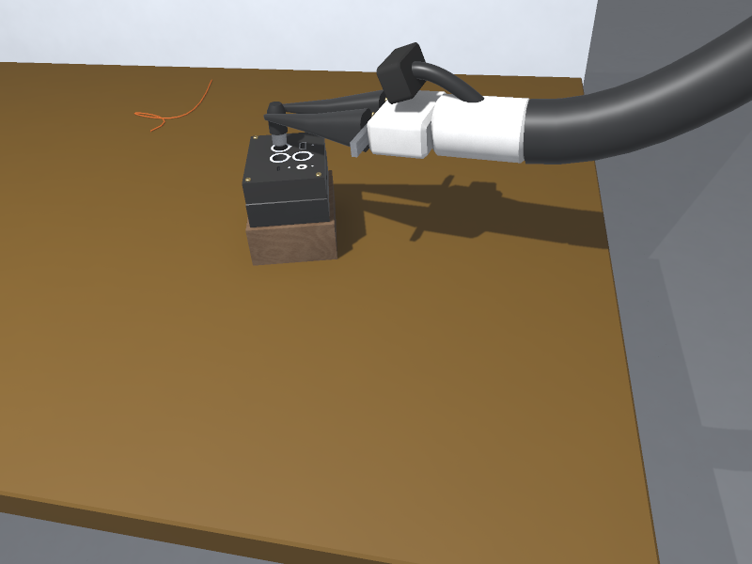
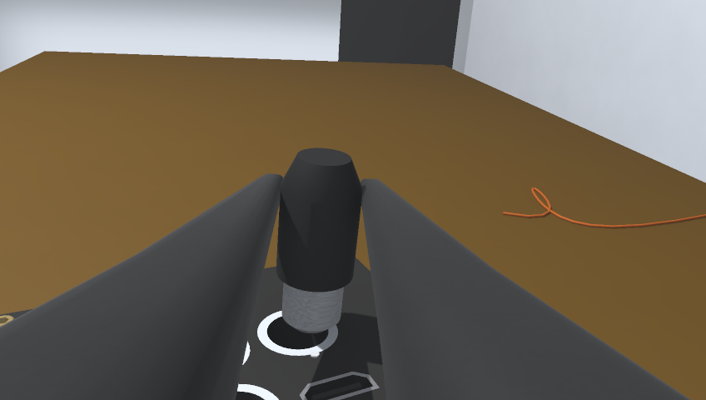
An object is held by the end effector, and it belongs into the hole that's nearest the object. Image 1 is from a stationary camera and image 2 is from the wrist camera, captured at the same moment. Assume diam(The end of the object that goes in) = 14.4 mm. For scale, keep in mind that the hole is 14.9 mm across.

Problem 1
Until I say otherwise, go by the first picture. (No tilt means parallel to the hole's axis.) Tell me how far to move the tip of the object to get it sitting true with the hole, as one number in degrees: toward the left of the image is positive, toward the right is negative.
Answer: -2°
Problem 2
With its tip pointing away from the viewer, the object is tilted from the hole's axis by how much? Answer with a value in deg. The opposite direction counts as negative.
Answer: -1
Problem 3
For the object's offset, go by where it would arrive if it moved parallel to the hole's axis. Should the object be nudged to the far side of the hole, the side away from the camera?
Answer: No
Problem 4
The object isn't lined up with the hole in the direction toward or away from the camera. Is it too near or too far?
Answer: Too far
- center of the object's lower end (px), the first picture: x=280, y=144
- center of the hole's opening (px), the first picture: x=280, y=147
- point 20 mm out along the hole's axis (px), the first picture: x=277, y=128
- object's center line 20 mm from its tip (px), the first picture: x=277, y=125
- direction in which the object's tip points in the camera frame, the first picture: [0.01, 0.79, 0.61]
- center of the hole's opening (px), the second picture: x=297, y=330
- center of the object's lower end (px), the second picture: x=310, y=321
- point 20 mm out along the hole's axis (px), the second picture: x=300, y=257
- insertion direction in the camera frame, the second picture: [-0.06, 0.93, 0.37]
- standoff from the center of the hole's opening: 2 mm
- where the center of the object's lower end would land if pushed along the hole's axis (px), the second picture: x=310, y=326
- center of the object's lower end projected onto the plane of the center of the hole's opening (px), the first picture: x=280, y=145
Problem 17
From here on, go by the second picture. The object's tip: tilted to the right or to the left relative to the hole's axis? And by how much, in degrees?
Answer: 2° left
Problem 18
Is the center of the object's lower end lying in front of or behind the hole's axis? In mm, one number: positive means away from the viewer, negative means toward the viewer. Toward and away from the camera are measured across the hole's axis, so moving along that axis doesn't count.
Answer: 2
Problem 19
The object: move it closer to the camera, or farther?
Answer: Closer
